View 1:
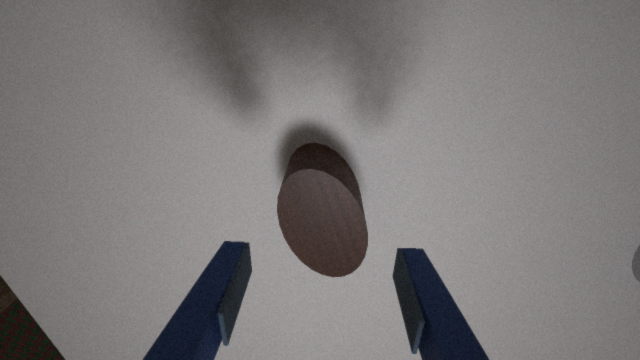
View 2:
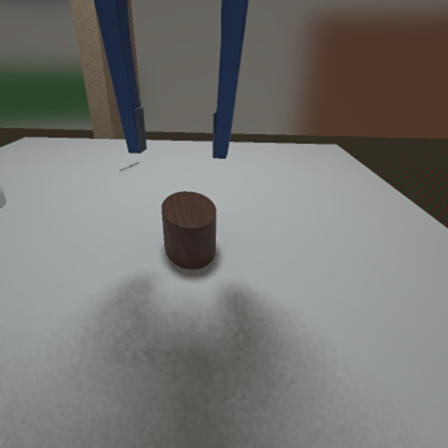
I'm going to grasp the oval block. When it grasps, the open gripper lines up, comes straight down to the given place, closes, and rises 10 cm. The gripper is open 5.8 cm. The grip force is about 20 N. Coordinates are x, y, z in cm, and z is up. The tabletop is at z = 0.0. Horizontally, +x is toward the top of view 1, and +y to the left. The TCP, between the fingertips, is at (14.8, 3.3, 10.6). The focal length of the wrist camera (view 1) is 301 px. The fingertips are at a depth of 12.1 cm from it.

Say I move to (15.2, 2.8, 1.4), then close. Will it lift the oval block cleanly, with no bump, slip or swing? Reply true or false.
false

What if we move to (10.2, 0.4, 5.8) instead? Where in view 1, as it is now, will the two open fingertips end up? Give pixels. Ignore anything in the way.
(323, 262) and (417, 266)

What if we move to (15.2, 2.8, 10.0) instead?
(264, 241) and (403, 246)

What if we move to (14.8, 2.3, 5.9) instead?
(288, 198) and (395, 202)

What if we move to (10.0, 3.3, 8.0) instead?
(271, 292) and (375, 297)

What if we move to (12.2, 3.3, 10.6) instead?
(257, 302) and (388, 308)

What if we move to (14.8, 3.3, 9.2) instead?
(258, 235) and (388, 240)

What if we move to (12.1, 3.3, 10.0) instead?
(260, 293) and (385, 298)
